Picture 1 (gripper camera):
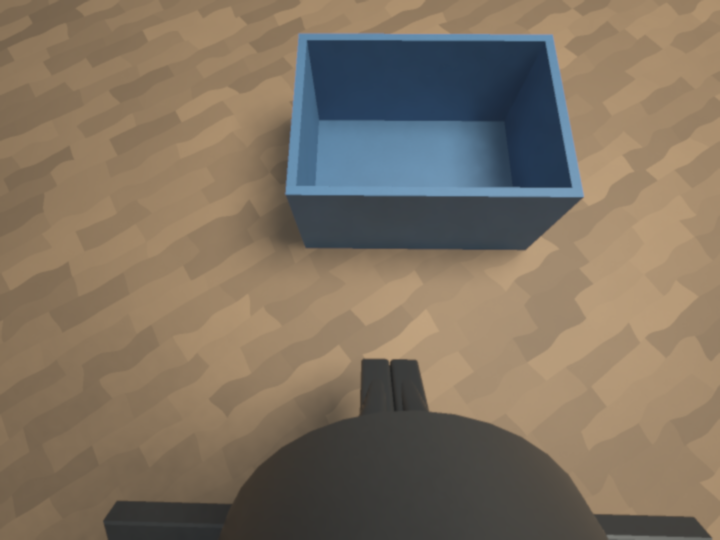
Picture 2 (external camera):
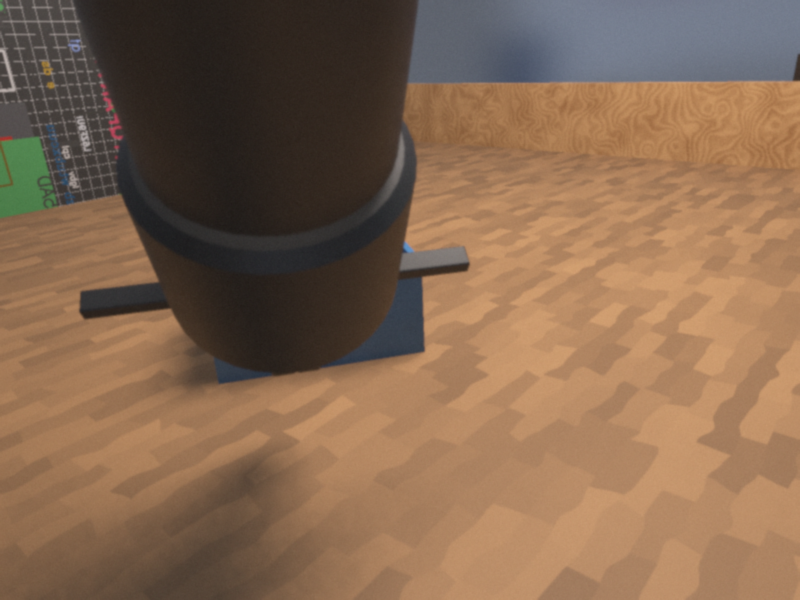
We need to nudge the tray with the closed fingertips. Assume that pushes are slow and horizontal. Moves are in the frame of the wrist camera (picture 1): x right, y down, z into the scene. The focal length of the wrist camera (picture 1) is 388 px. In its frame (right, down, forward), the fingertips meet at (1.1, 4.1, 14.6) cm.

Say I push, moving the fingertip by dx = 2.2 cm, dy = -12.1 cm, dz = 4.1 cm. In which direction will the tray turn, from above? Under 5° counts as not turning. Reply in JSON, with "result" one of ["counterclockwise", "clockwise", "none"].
{"result": "none"}

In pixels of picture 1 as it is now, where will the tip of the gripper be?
(429, 102)

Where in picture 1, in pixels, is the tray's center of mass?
(418, 156)
